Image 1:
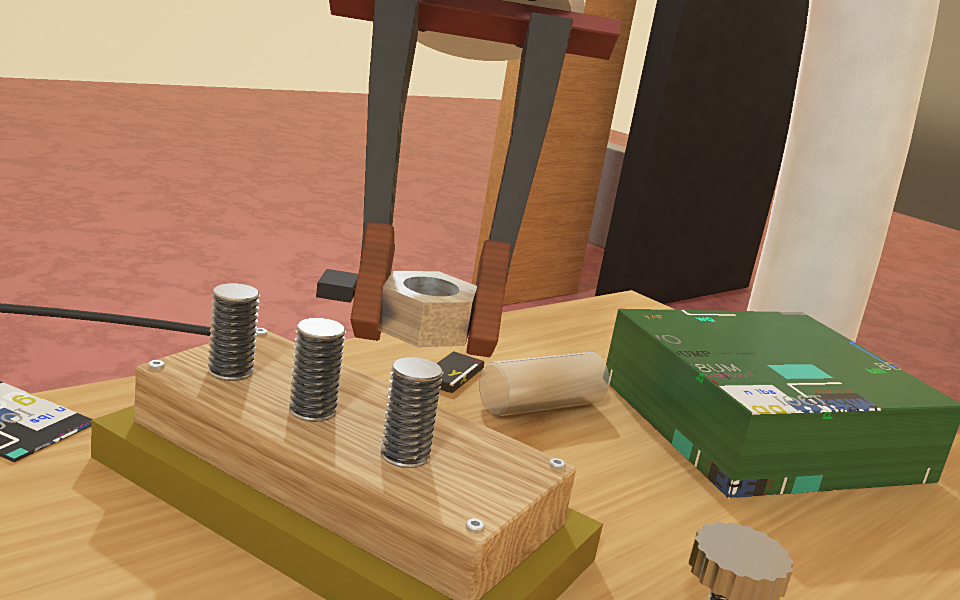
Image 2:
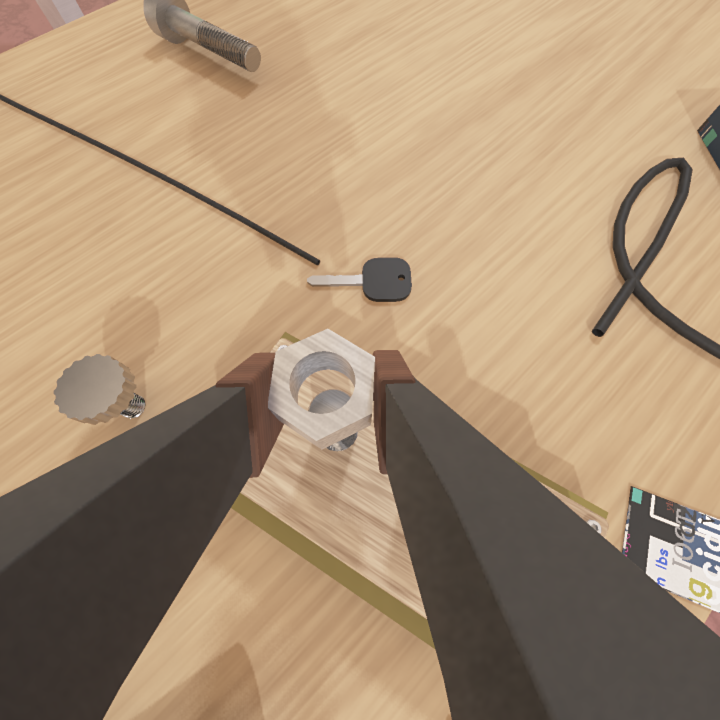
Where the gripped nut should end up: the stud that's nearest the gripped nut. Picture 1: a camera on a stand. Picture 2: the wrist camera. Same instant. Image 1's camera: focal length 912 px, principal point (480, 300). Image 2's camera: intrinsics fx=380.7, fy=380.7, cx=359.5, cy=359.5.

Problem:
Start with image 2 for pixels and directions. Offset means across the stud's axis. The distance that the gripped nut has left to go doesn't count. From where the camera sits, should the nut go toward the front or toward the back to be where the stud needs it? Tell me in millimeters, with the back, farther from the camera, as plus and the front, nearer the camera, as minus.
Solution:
-1 mm
